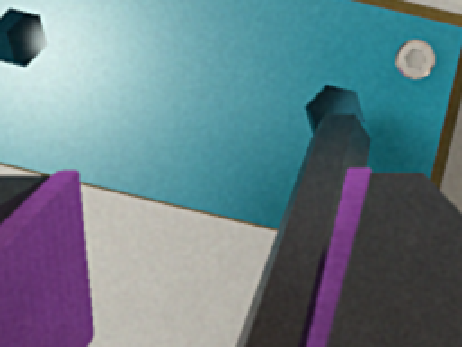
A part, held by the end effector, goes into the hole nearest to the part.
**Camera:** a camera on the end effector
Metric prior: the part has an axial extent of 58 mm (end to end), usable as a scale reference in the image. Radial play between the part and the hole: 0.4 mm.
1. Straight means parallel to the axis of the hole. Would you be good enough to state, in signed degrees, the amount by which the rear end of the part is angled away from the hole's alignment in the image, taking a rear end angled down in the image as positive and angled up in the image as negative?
+16°
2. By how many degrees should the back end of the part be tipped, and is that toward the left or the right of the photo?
3°, toward the right.
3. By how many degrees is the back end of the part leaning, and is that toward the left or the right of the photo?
3°, toward the left.
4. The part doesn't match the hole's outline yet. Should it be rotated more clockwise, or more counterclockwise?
It should be rotated more clockwise.
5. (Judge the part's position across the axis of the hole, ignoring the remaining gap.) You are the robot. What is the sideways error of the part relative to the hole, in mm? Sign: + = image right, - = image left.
+1 mm
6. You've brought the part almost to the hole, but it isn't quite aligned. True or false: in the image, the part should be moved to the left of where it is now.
True
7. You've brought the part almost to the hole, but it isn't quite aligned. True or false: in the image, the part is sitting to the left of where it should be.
False
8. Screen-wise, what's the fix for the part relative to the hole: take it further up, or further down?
Take it further up on the screen.
